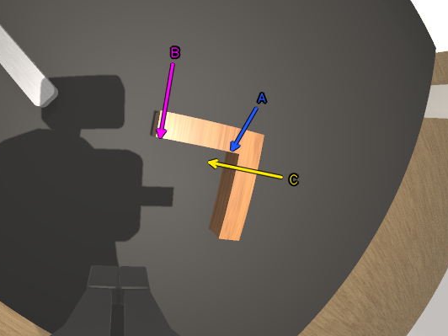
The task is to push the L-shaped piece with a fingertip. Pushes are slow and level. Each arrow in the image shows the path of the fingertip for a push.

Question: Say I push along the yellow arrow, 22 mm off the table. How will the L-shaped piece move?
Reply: It slides along with almost no turn.
